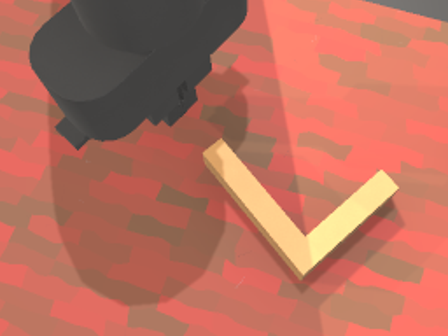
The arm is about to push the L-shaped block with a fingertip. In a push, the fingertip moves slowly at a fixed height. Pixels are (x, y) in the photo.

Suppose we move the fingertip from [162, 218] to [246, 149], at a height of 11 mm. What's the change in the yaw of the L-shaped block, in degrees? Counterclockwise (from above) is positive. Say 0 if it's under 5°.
-30

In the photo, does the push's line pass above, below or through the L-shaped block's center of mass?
Above it

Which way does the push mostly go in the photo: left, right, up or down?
right
